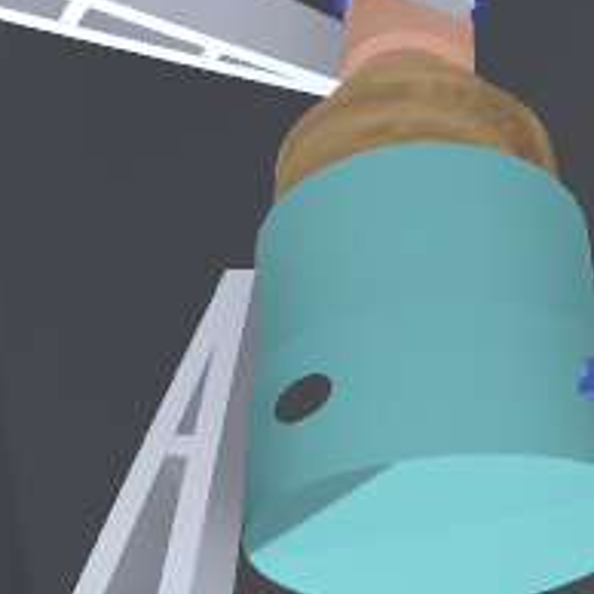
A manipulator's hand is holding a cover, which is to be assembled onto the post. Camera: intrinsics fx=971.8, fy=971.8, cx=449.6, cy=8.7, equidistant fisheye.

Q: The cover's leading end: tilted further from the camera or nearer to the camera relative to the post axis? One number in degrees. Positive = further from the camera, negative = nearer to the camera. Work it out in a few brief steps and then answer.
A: If it were straight, the cover would be seen about 50° from end-on
It's seen about 43° from end-on
Its tail end leans 50 - 43 = 7° nearer to the camera, so its leading end points further from the camera
Final answer: 7

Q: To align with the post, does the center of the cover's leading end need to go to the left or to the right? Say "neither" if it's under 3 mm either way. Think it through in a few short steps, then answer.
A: Leading end at (411, 130), post at (407, 88)
Gap along the axis ≈ 8.5 mm
Pushed straight on, it lands at (411, 88)
Its miss has a component of 4.1 px to the right
Scale that way ≈ 6.43 px/mm
Offset = 4.1 / 6.43 = 0.6 mm
Final answer: neither

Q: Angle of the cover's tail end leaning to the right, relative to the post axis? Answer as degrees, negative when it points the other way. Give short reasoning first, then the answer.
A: Leading end at (411, 130)
50 mm back along its center line: (437, 424)
If it were straight, that would be at (412, 446)
The difference has a component of 24.7 px to the right
At about 8.58 px/mm, that's 24.7 / 8.58 = 2.9 mm
Its tail end leans asin(2.9 / 50) = 3° that way, so its leading end points to the left
Final answer: 3

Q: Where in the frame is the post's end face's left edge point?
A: (350, 87)

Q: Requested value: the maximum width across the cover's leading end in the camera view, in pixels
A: 188

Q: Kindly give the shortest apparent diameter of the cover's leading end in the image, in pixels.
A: 137

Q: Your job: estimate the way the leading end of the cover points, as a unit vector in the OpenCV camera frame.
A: [-0.09, -0.59, 0.81]

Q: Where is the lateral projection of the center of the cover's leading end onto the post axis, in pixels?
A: (407, 130)
